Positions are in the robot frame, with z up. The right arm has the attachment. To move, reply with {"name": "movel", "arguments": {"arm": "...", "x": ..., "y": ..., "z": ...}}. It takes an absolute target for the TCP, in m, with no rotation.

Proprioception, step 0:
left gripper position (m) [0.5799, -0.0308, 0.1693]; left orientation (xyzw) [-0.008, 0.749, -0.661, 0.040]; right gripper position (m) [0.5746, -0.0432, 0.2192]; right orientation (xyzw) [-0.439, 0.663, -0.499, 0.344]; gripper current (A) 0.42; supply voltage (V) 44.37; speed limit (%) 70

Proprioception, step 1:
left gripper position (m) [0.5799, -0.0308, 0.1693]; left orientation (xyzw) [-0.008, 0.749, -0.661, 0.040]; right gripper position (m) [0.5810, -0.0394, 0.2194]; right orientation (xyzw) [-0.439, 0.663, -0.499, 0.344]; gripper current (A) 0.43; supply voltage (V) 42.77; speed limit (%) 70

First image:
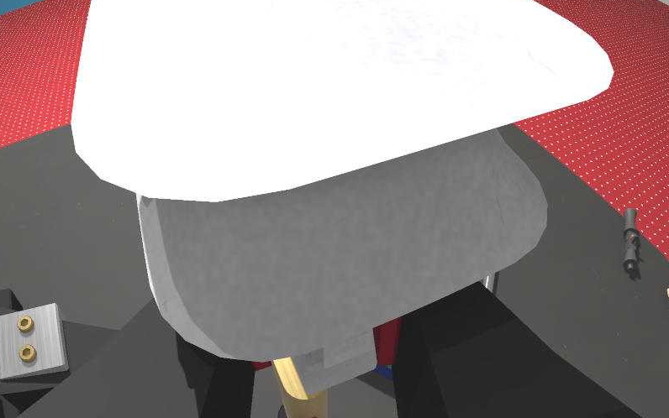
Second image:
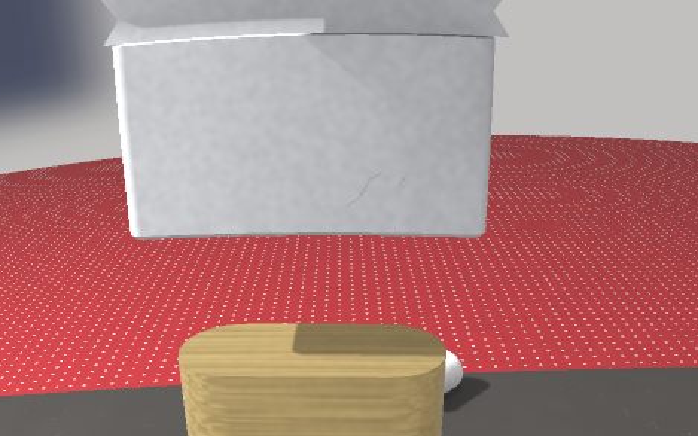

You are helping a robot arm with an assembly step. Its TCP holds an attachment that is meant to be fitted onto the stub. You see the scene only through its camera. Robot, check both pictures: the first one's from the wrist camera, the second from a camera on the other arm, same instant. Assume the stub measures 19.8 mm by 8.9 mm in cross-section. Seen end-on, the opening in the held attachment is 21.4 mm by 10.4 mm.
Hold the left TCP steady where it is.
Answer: {"name": "movel", "arguments": {"arm": "left", "x": 0.5799, "y": -0.0308, "z": 0.1693}}
